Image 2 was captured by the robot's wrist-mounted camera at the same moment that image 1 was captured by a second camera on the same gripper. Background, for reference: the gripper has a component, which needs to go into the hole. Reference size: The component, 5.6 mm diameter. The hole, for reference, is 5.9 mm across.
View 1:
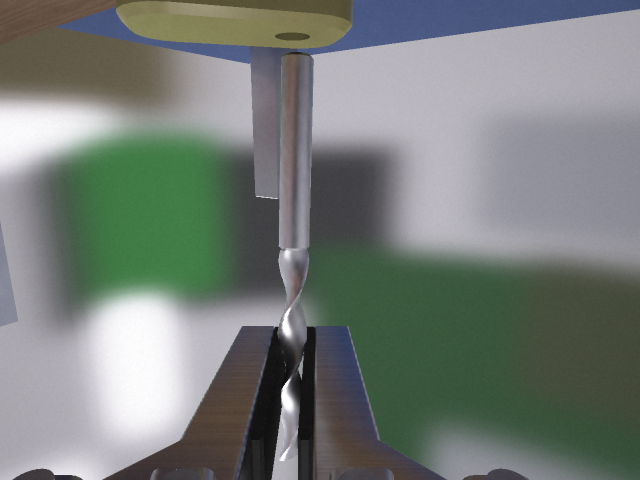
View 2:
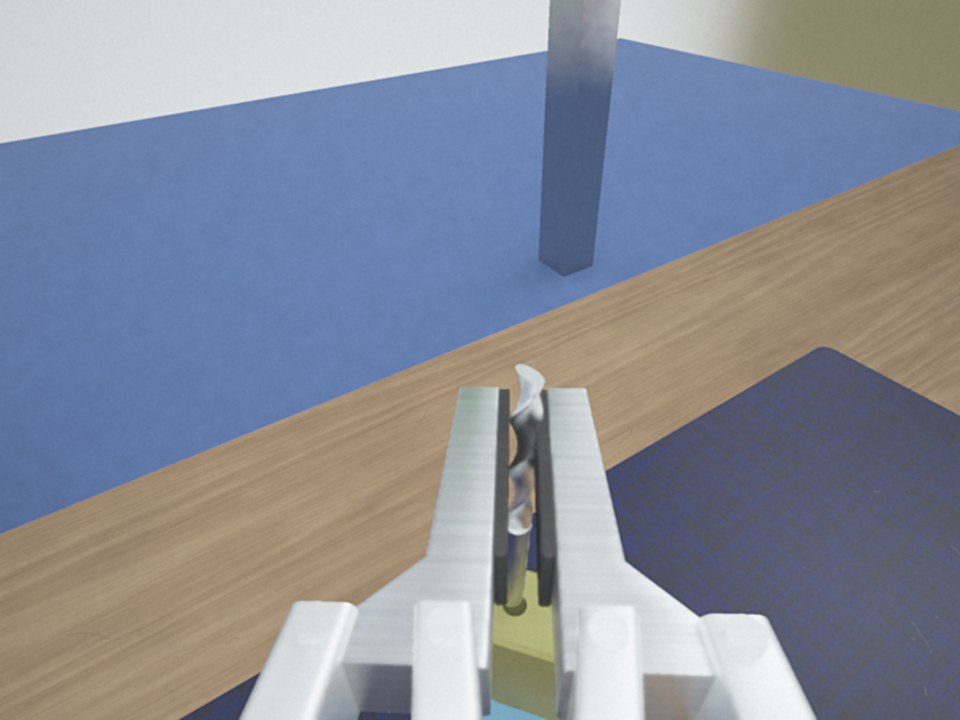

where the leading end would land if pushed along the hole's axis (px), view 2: (511, 602)
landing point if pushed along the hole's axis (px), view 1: (297, 37)
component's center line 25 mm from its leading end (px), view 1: (294, 201)
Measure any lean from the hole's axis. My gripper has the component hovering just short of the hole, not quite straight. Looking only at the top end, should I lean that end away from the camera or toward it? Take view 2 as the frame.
Away from the camera.
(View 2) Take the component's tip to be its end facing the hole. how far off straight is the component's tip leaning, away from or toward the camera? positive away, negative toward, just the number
+5°
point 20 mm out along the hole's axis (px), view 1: (294, 157)
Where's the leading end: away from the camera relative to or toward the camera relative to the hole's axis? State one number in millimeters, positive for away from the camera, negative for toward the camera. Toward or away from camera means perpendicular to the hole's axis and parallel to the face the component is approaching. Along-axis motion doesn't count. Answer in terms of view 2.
0.4
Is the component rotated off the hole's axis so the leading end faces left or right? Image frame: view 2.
left
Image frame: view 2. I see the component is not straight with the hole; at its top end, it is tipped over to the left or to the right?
It is tipped to the right.
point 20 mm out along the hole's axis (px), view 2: (515, 556)
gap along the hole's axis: 2.9 mm
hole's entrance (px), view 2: (514, 604)
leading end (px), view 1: (297, 55)
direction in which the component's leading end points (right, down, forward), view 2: [-0.01, 0.72, 0.69]
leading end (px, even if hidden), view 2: (511, 596)
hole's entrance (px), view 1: (292, 36)
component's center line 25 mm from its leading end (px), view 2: (516, 542)
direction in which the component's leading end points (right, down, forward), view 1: [0.03, -0.99, -0.15]
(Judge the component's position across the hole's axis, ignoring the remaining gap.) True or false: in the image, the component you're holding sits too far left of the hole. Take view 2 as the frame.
True
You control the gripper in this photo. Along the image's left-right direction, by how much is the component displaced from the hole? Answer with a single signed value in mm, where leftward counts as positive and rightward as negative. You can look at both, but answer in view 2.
+0.8 mm
